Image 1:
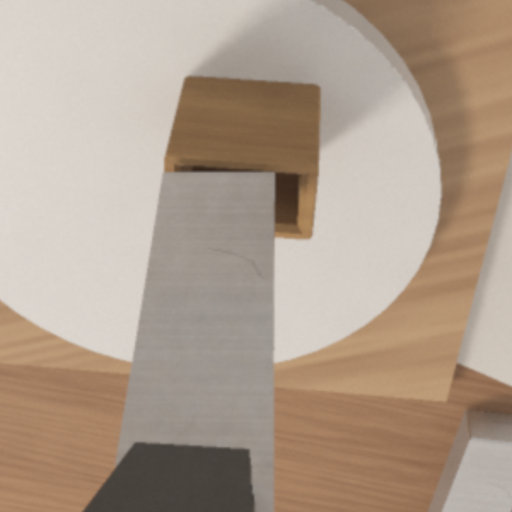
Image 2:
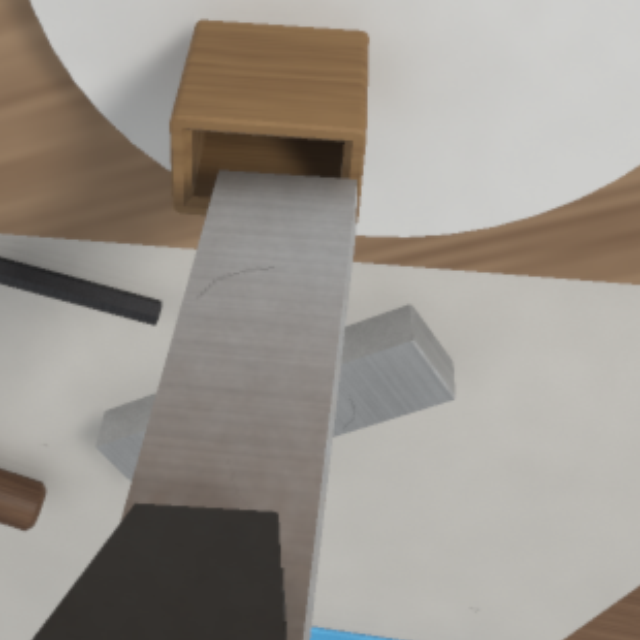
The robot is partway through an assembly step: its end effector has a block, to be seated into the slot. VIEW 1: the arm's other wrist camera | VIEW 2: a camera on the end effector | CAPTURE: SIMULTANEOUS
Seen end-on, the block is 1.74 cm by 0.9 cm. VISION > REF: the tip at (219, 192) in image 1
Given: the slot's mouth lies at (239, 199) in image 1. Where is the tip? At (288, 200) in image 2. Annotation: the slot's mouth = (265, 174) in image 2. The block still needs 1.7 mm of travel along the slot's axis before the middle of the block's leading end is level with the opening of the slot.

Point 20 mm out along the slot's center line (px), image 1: (227, 290)
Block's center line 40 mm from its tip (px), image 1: (203, 405)
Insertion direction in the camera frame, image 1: [0.09, -0.59, 0.80]
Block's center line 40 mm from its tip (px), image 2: (238, 460)
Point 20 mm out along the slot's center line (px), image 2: (250, 286)
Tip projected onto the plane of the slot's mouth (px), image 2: (289, 191)
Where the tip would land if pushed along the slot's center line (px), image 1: (220, 186)
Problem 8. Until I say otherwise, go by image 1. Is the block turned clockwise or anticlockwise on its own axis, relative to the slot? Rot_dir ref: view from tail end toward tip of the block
Anticlockwise
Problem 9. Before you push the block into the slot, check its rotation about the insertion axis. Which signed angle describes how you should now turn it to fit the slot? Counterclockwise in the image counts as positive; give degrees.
-3.0°
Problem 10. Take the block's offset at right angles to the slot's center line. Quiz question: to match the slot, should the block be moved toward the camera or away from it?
Away from it
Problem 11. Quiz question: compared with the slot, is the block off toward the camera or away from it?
Toward it
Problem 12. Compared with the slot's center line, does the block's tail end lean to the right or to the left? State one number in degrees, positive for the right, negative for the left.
3.0
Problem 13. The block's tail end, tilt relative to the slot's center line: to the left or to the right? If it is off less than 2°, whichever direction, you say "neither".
Right
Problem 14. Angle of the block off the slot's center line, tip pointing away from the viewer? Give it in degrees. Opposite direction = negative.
0.1
